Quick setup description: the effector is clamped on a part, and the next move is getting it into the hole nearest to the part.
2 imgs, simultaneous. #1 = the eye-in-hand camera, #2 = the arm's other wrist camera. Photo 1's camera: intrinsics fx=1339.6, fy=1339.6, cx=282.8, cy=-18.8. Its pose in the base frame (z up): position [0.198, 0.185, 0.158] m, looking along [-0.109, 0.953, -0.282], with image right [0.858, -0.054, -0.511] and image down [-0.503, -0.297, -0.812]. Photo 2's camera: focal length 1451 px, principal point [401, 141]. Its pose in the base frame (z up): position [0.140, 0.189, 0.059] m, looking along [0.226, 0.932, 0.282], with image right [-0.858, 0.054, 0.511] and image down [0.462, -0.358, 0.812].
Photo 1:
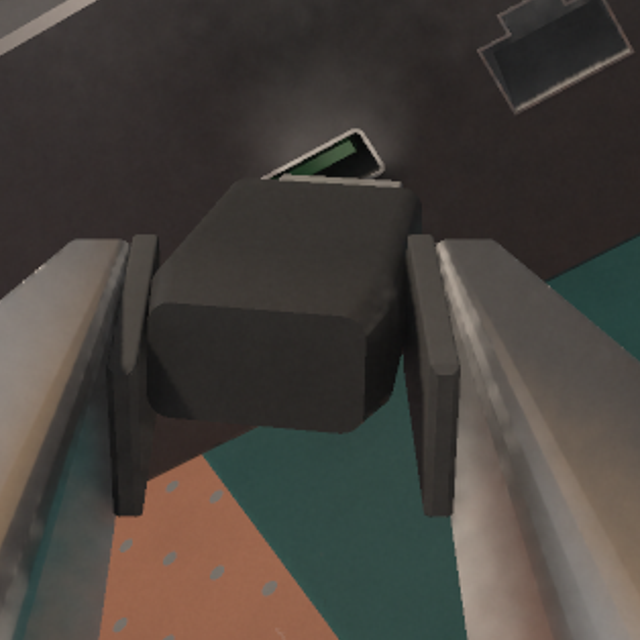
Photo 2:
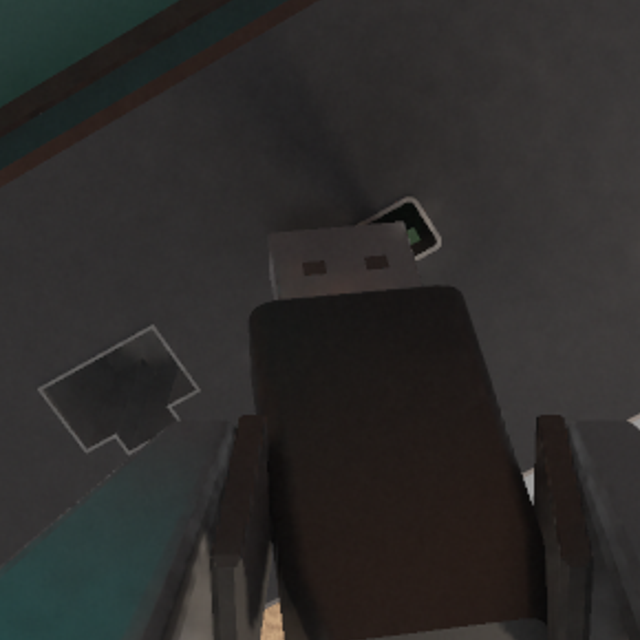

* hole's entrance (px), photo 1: [315, 178]
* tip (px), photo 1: [341, 199]
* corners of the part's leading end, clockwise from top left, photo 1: [281, 173], [402, 180], [401, 226], [280, 217]
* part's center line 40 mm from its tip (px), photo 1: [267, 343]
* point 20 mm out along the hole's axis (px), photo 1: [321, 288]
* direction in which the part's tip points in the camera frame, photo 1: [0.17, -0.09, 0.98]
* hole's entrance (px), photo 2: [365, 254]
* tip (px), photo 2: [336, 246]
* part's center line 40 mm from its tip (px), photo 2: [418, 612]
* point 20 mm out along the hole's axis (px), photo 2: [359, 359]
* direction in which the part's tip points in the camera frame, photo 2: [-0.17, -0.54, 0.82]
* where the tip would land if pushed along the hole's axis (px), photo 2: [337, 239]
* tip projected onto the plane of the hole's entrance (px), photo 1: [340, 191]
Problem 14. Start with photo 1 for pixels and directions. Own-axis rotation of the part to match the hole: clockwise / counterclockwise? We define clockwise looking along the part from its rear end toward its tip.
counterclockwise
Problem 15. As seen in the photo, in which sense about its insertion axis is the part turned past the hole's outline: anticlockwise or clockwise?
clockwise
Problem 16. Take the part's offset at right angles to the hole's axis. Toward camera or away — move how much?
1.6 mm toward the camera.
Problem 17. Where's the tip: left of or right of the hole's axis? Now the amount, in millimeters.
right, 2.4 mm
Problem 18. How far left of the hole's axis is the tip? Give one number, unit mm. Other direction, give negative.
-2.4
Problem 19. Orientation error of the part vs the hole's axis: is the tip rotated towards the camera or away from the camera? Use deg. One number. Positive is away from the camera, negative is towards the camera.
+15
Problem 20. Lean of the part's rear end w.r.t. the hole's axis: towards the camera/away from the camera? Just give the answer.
towards
